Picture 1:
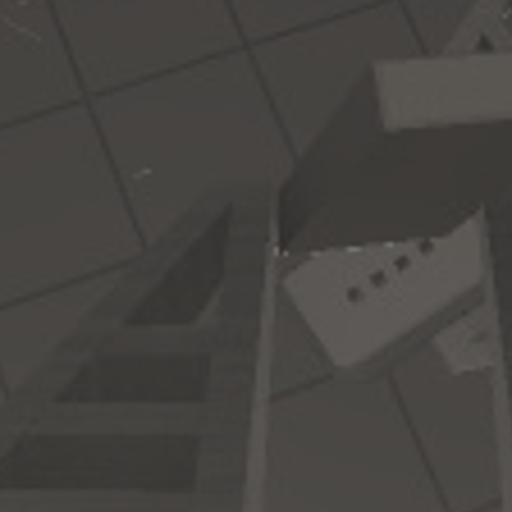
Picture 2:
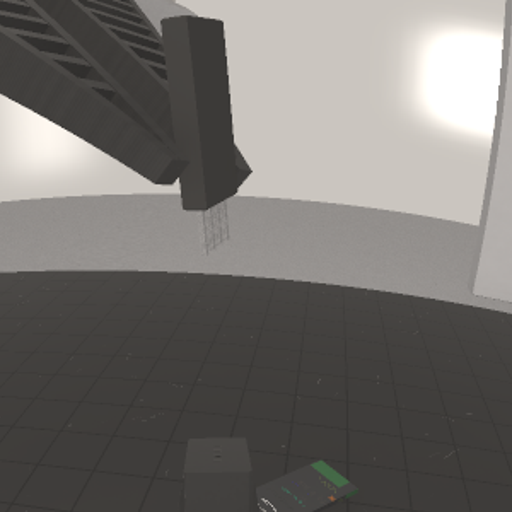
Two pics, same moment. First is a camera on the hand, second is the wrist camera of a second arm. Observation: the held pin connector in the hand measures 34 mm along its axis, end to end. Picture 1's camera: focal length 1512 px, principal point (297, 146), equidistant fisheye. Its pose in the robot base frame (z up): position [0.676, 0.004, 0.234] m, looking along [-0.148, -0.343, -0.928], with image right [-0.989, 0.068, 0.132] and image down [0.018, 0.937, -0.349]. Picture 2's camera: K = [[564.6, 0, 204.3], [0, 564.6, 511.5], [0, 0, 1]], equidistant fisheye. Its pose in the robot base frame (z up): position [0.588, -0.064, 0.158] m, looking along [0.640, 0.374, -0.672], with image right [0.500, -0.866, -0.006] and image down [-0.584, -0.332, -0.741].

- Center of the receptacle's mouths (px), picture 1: (390, 271)
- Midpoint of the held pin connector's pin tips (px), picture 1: (334, 245)
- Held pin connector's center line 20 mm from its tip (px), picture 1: (413, 163)
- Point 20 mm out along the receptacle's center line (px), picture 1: (373, 250)
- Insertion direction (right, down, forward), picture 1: [0.12, 0.16, 0.98]
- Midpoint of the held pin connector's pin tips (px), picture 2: (216, 247)
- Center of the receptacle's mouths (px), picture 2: (217, 453)
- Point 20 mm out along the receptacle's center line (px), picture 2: (214, 322)
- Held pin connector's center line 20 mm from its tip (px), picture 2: (203, 113)
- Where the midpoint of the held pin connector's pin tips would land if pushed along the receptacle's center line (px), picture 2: (220, 449)
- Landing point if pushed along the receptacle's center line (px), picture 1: (369, 278)
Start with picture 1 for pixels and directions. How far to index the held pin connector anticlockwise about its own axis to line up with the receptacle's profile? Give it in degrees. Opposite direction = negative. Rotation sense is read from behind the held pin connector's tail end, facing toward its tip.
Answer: 24.7
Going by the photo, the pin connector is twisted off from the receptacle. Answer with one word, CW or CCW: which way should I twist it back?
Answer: CCW
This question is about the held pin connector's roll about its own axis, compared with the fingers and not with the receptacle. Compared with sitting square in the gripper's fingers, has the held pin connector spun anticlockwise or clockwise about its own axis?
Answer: Anticlockwise
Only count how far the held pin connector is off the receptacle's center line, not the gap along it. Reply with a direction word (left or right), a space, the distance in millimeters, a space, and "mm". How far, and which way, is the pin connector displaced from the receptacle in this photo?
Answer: left 1.9 mm
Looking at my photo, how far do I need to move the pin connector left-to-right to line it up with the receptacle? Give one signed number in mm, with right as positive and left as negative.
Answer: +1.9 mm
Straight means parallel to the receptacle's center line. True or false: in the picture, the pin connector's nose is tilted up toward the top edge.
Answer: False
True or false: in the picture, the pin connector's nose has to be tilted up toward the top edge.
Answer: True
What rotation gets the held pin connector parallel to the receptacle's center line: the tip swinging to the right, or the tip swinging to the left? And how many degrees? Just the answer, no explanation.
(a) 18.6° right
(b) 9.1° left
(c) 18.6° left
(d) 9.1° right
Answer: a
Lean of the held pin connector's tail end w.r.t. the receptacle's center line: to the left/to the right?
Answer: Right
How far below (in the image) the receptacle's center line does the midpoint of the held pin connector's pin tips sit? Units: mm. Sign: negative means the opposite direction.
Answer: 0.7
